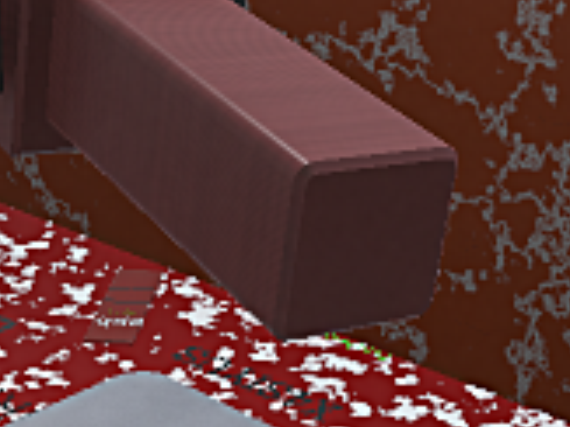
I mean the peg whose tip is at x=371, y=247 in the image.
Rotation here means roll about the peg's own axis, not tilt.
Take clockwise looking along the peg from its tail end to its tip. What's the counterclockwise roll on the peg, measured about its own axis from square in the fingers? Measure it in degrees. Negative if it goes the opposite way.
+6
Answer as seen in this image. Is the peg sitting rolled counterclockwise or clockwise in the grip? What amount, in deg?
Clockwise, 6 deg
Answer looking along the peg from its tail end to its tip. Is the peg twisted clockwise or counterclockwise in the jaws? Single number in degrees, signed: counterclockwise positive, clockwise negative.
+6
